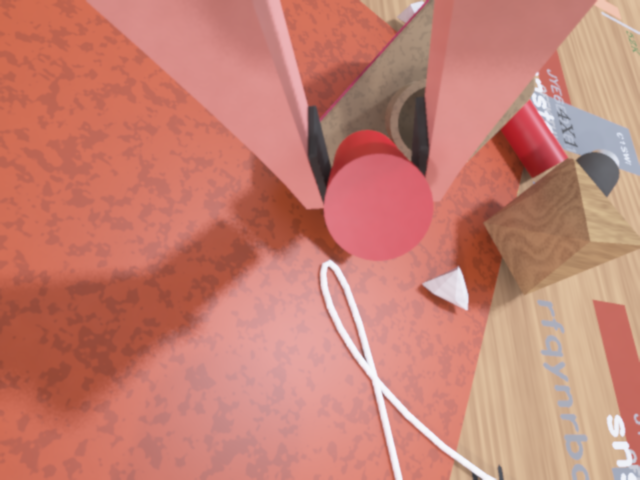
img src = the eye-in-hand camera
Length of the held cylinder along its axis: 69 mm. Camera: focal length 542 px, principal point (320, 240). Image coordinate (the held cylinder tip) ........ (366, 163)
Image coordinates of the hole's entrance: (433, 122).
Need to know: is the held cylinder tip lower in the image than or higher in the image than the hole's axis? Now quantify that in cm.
lower, 1.24 cm
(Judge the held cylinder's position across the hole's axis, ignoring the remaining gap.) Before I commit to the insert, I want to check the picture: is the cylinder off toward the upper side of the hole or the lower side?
It's off toward the lower side in the picture.
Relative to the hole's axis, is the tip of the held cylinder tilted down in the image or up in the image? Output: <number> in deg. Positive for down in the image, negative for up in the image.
0
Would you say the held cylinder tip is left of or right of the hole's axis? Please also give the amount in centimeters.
left, 1.97 cm
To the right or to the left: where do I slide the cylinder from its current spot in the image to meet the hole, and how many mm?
To the right, 19.7 mm
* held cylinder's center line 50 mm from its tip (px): (373, 191)
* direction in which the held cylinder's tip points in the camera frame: [0.05, -0.26, 0.96]
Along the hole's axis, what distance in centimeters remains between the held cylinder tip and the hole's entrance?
Can't tell exactly when looking along the axis: roughly 0.00 to 1.10 cm. A look from the side would settle it.
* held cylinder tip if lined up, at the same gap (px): (433, 122)
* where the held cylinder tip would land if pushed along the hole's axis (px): (366, 163)
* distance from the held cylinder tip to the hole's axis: 2.33 cm
